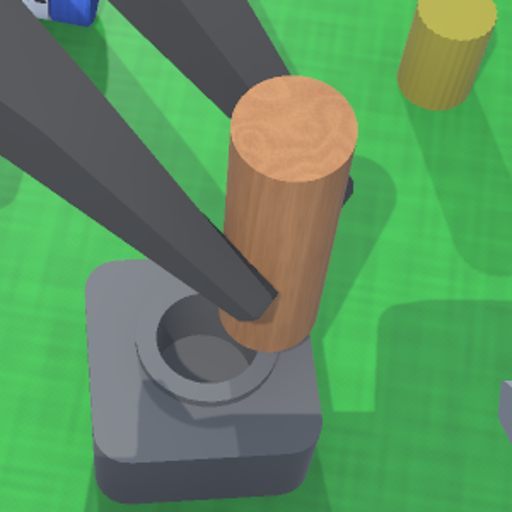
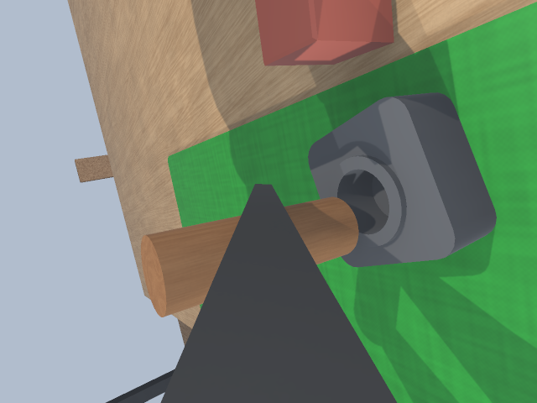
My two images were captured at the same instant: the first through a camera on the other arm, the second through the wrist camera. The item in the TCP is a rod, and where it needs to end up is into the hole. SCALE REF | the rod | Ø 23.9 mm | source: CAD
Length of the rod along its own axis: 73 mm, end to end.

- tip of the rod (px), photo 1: (267, 307)
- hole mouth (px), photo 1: (207, 337)
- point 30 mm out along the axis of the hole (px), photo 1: (216, 270)
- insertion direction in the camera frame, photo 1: [-0.04, 0.44, 0.90]
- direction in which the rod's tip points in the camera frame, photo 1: [0.00, 0.38, 0.92]
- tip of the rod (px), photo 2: (335, 226)
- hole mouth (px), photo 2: (361, 202)
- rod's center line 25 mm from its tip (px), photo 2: (286, 239)
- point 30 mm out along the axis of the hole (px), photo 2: (297, 222)
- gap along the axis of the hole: 2.8 mm
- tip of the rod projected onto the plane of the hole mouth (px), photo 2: (340, 224)
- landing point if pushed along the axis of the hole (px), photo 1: (266, 313)

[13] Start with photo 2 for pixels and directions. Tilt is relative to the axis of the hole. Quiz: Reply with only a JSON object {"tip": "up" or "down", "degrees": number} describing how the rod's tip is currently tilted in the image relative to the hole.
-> {"tip": "down", "degrees": 3.2}

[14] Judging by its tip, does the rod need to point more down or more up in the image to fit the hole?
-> up

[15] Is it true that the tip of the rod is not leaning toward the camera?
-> Yes

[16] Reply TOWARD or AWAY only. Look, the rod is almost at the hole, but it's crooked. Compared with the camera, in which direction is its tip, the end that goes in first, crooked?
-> AWAY

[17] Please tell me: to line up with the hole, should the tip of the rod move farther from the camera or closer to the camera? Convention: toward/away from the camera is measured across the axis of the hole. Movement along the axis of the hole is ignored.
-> closer

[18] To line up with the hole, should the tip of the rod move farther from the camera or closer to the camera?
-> closer

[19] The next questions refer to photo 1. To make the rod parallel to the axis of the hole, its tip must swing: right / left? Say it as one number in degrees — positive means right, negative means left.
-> -1.7

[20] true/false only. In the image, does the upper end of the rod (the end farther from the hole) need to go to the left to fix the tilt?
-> false
